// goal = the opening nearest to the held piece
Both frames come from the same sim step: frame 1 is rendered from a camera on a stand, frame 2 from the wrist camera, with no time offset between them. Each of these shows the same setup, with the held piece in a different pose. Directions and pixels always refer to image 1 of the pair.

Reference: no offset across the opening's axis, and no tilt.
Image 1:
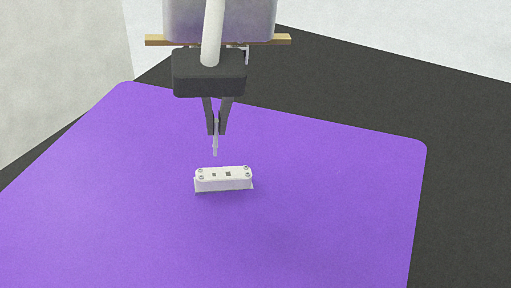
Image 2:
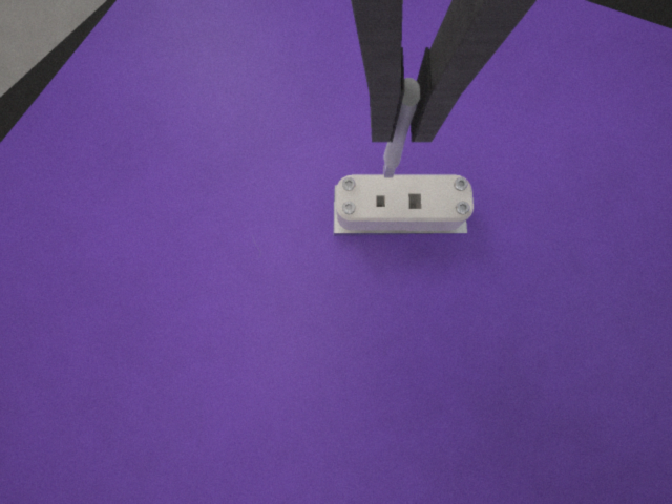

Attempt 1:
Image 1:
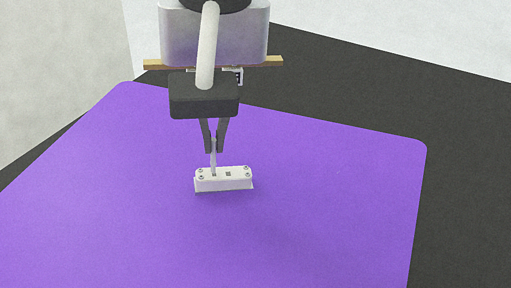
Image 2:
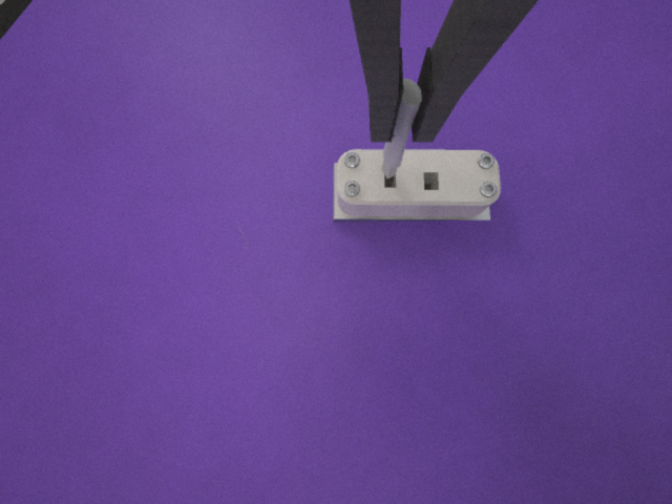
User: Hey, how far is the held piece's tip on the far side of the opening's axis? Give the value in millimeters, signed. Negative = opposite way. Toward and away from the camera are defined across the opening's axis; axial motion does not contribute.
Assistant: 2.8

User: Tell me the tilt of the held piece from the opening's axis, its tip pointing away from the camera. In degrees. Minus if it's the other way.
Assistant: -2

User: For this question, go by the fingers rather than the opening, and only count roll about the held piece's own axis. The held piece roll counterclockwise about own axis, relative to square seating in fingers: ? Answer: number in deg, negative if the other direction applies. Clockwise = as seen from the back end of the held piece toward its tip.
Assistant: 27
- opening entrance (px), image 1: x=214, y=174
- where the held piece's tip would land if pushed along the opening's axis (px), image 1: x=213, y=172

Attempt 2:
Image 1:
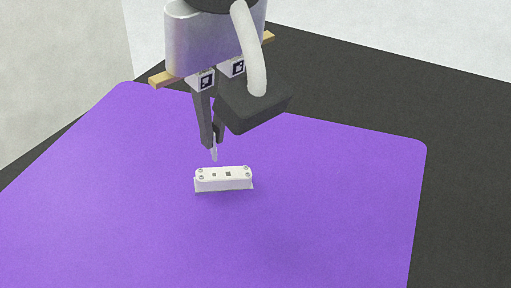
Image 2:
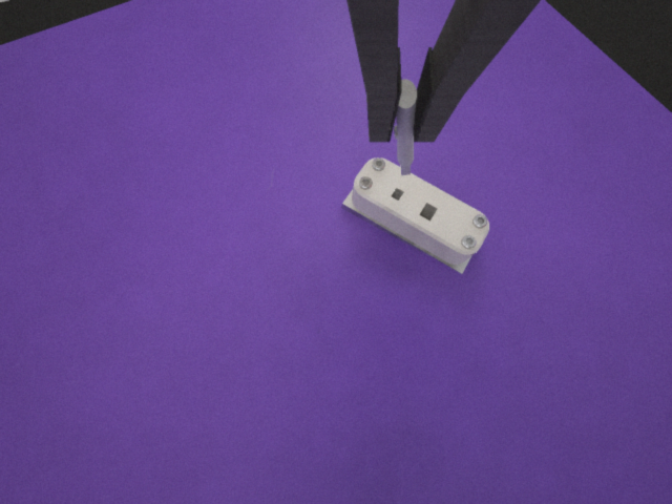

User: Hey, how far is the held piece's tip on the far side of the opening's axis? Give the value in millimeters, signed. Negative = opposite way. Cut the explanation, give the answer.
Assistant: -3.3

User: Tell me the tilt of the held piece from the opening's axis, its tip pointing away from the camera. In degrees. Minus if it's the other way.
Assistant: 14

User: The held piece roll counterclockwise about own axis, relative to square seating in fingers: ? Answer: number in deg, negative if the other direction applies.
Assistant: 5
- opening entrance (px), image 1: x=214, y=174
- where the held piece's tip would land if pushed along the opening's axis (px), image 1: x=214, y=176
